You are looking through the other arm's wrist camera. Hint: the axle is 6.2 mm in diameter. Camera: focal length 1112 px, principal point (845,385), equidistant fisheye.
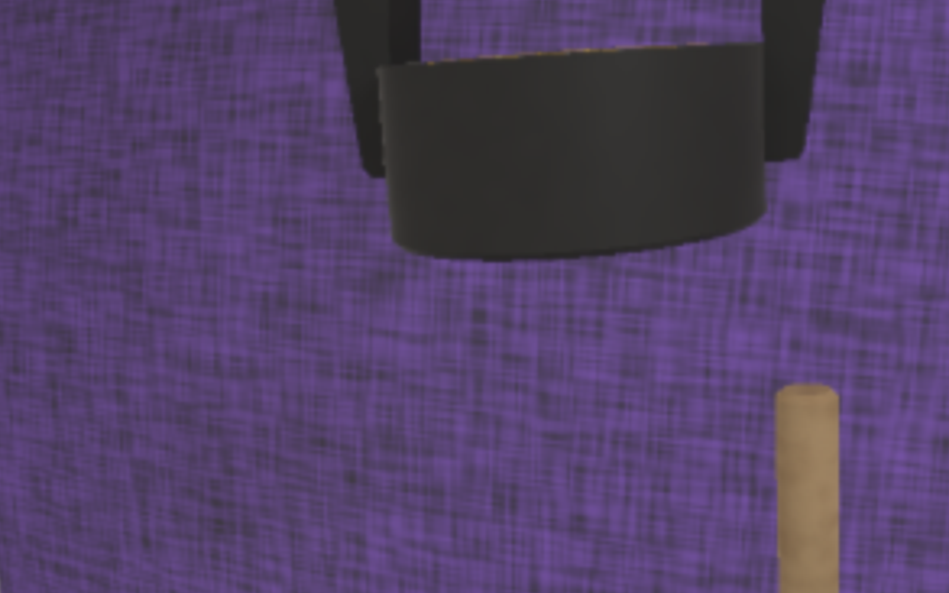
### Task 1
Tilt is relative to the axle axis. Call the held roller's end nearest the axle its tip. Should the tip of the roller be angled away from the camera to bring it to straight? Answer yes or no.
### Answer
no
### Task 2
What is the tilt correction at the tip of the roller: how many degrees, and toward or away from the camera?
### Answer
4° toward the camera
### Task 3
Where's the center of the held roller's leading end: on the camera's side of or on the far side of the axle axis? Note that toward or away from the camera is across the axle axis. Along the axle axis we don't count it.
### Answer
Far side
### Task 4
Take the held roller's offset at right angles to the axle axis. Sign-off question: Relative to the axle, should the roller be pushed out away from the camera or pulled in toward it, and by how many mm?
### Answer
In toward the camera, 14.0 mm
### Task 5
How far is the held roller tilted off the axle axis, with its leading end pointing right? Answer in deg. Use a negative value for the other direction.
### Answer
1
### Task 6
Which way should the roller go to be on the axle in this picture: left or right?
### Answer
right
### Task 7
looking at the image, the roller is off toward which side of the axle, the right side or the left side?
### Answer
the left side
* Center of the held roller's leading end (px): (579,224)
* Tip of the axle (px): (806,389)
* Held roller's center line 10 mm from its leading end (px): (573,130)
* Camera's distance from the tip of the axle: 10.8 cm
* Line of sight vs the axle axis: 76°
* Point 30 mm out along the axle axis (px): (805,77)
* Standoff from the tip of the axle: 15.4 mm
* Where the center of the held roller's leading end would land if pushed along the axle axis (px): (585,365)
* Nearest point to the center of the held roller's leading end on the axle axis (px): (805,231)
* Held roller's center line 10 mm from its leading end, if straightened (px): (576,130)
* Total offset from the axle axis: 26.7 mm
